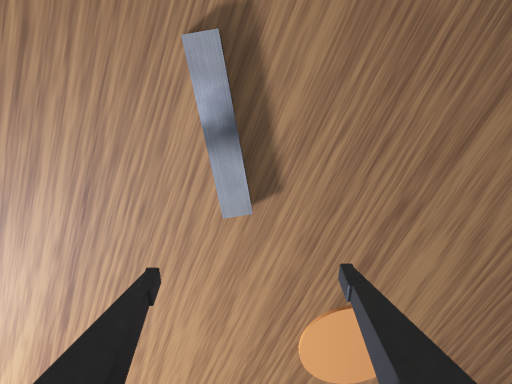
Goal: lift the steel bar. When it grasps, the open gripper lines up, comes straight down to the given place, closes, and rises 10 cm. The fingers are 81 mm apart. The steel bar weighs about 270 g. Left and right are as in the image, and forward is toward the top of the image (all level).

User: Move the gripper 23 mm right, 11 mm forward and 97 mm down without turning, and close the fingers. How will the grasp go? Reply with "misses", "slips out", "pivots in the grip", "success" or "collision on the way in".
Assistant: collision on the way in
